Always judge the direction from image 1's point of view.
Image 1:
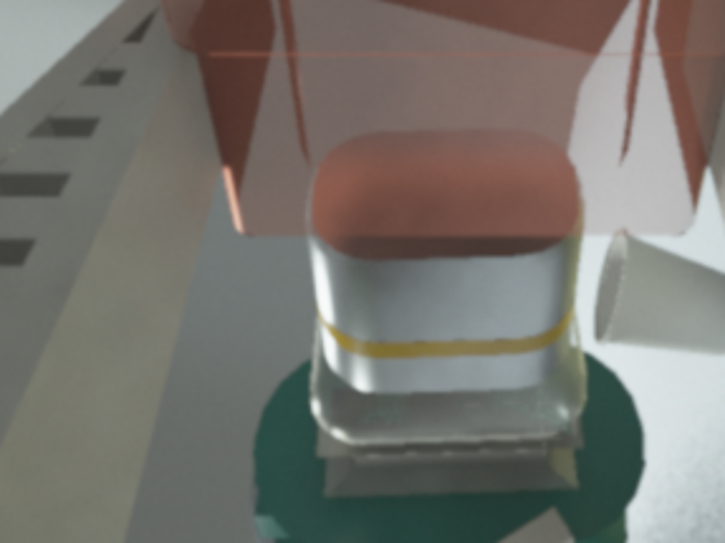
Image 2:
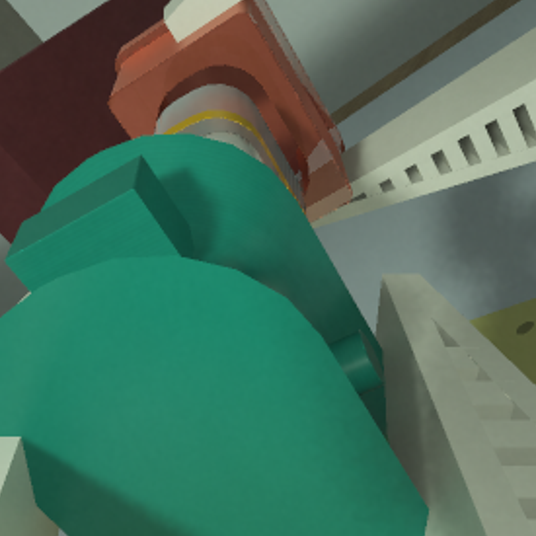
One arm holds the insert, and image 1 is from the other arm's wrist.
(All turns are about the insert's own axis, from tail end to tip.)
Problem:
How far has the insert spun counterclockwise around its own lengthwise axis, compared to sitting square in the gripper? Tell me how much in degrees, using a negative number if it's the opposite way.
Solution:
-29

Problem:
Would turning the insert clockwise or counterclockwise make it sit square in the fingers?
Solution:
counterclockwise
